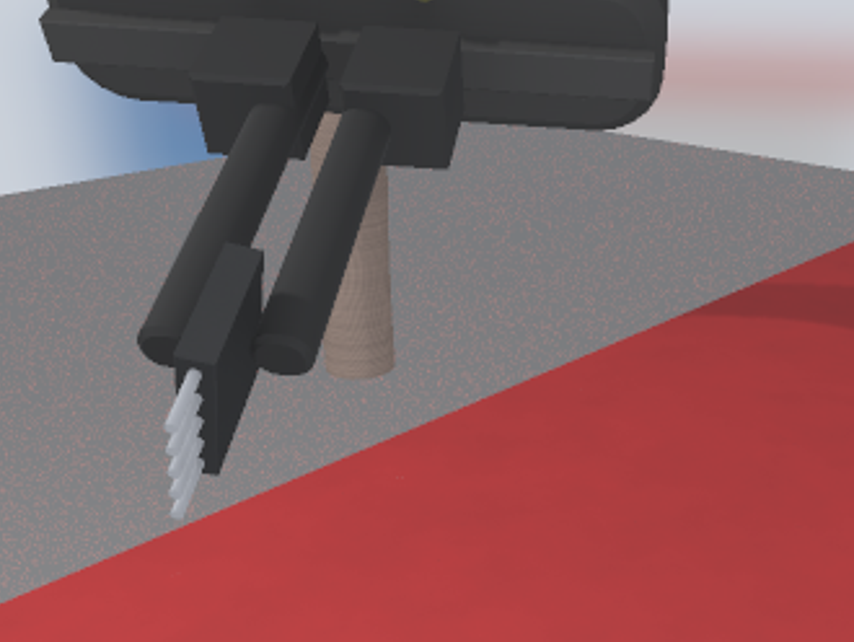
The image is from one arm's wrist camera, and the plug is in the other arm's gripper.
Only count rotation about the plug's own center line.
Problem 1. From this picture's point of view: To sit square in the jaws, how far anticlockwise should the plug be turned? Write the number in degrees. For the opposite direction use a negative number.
11
